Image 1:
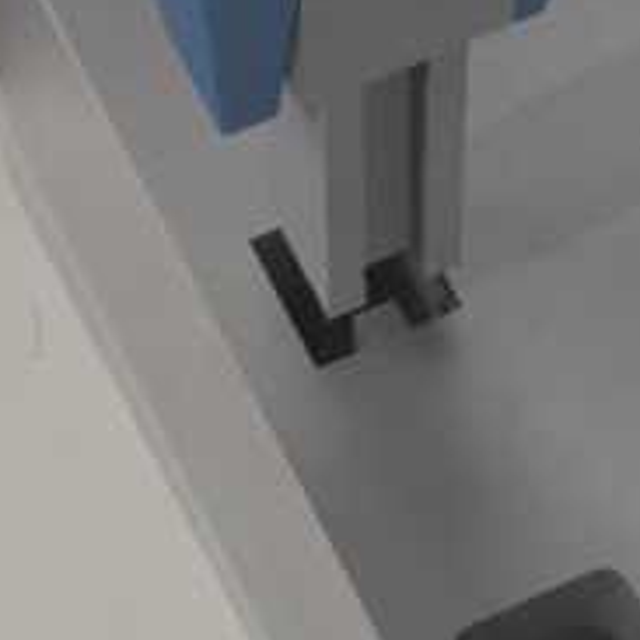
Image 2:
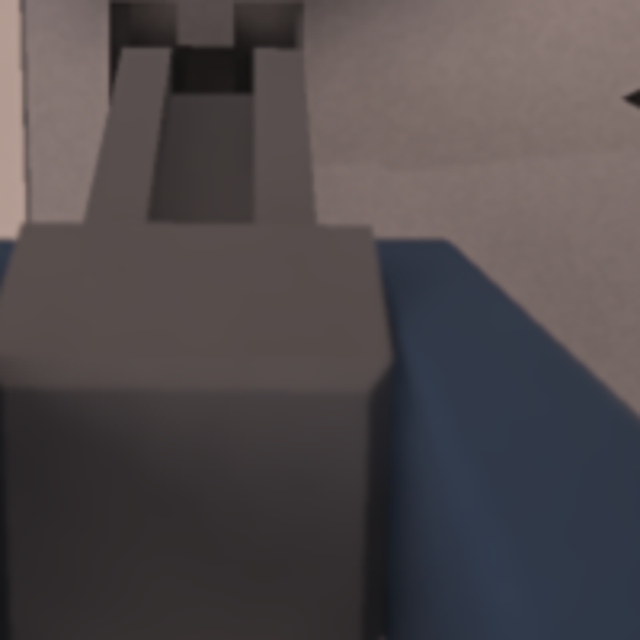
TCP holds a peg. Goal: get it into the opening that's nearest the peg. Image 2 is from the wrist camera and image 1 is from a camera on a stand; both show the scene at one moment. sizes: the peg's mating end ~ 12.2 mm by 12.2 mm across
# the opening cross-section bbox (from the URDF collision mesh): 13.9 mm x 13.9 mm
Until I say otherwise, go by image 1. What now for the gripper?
Shift the peg 0.8 mm to the left. Then guide it straight in.
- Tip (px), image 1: [363, 234]
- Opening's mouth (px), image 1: [355, 273]
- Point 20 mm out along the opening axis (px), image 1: [353, 157]
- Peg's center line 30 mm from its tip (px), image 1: [361, 46]
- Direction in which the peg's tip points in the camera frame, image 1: [-0.03, 0.40, 0.92]
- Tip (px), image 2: [212, 133]
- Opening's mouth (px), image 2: [205, 94]
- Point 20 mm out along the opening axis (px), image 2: [198, 188]
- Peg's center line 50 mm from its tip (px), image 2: [190, 479]
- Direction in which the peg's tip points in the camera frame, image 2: [0.03, -0.32, 0.95]
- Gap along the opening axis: 7.4 mm
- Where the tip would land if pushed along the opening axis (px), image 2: [214, 101]
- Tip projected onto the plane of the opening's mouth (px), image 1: [364, 275]
